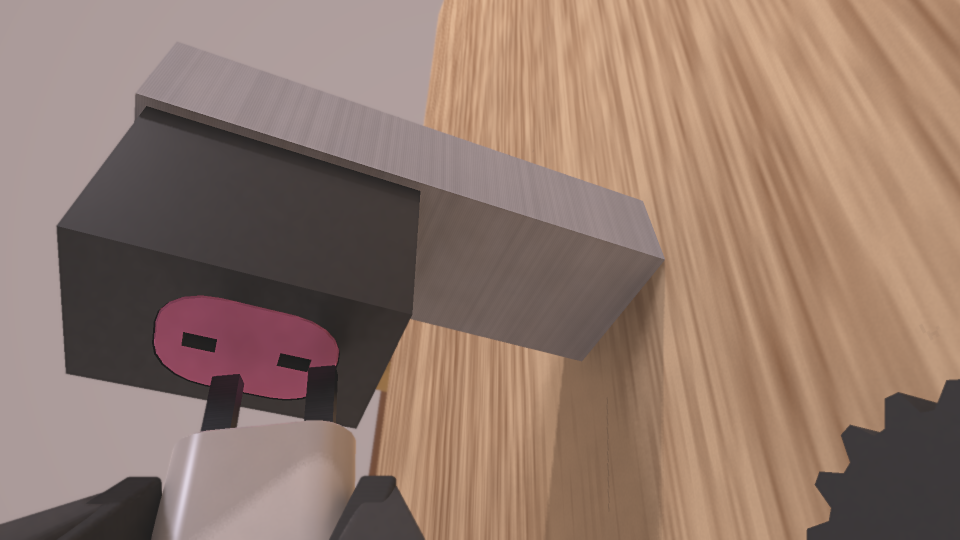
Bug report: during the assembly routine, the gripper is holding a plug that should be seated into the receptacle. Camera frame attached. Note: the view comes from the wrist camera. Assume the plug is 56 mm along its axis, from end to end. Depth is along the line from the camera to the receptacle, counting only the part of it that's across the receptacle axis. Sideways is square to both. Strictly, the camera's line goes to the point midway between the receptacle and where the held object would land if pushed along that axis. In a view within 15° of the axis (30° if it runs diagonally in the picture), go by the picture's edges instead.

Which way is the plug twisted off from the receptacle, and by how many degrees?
Counterclockwise, 22°
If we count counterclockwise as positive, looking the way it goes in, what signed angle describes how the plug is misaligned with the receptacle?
22°
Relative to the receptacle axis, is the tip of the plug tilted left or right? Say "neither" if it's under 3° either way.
Left
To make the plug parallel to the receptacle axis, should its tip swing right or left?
Right
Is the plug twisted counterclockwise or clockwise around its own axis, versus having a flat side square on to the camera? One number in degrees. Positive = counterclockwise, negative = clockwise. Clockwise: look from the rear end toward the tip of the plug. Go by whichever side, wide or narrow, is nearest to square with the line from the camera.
16
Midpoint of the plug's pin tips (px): (276, 374)
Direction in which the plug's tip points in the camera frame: [-0.12, -0.71, 0.69]
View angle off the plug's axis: 55°
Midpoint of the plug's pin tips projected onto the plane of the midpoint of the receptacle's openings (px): (280, 360)
